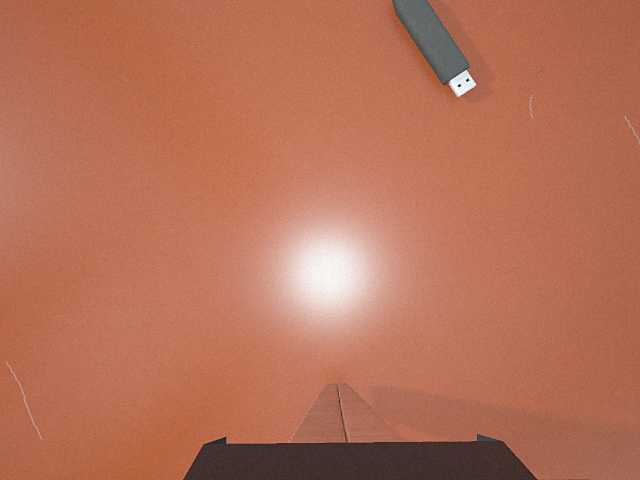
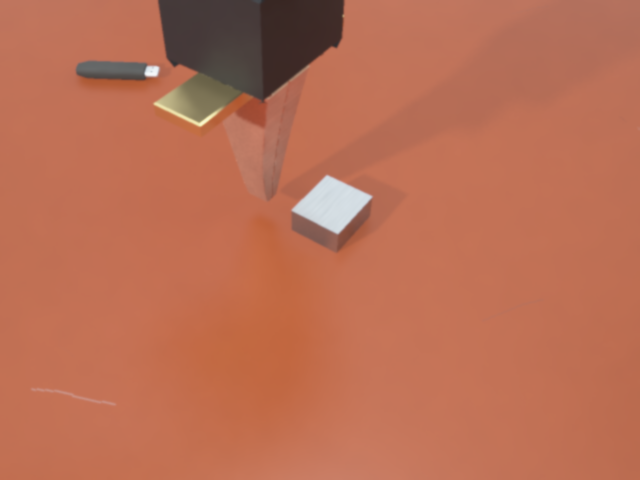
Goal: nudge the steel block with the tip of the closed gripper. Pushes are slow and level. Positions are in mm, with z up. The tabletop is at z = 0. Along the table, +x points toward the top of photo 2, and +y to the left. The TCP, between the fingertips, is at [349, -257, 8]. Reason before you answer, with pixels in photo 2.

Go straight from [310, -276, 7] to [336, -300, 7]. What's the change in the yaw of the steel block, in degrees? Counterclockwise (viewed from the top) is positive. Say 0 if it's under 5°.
Center of mass: [331, 213]
Path: [302, 261] to [354, 220]
Looking along the push, its line passes 11 mm right of the center of mass.
Pushing on the right turns it counterclockwise.
Answer: 32
